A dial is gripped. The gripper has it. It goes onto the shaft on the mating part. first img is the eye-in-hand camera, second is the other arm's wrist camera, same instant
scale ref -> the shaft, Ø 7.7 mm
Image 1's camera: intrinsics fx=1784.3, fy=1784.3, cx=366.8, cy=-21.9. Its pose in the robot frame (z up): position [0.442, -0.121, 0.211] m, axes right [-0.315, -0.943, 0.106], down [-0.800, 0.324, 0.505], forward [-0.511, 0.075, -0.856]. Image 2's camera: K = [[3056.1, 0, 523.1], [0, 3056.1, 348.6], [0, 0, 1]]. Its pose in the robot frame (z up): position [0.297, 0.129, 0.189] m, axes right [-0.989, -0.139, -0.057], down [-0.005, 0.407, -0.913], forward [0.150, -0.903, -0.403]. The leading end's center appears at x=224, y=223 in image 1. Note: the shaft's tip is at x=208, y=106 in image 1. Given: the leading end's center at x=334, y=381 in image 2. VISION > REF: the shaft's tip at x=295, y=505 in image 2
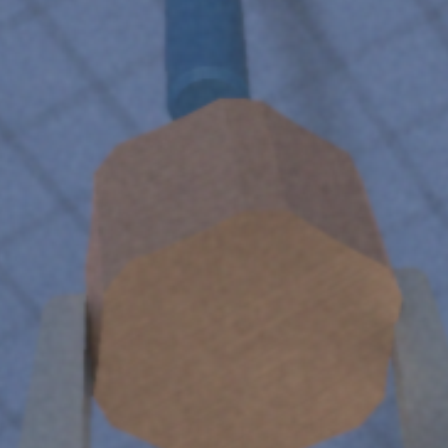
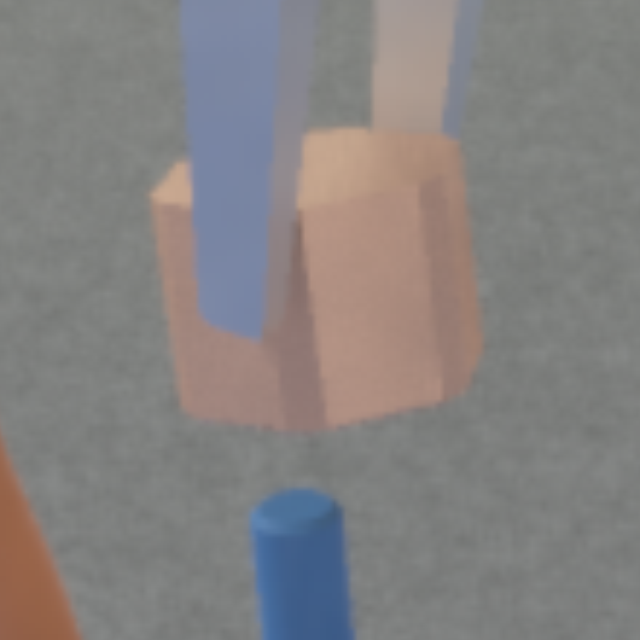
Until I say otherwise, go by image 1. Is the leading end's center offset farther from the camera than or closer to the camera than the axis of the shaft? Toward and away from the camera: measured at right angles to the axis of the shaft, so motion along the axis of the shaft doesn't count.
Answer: farther

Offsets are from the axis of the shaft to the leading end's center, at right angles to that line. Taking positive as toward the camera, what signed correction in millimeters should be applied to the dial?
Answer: +4.4 mm

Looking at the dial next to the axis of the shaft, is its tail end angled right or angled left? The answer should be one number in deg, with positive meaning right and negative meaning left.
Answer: 4

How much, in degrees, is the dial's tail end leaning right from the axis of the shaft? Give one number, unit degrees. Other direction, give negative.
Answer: 4

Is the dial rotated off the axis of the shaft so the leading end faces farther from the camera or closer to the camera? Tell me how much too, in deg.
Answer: farther, 5 deg

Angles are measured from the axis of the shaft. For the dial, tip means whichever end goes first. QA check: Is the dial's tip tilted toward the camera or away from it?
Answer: The tip is tilted 5° away from the camera.
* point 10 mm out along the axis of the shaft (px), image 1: x=212, y=172
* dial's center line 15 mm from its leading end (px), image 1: x=244, y=325
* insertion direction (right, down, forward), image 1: [-0.11, -0.51, 0.86]
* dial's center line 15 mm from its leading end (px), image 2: x=311, y=202
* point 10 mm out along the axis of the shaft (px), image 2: x=284, y=395
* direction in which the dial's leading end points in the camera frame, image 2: [0.11, 0.95, 0.30]
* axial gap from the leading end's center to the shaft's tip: 1.16 cm
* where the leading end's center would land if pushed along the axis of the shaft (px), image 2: x=346, y=509
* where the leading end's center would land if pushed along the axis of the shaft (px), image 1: x=219, y=145

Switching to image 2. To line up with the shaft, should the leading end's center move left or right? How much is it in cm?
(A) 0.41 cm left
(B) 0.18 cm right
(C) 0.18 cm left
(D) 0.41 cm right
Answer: A
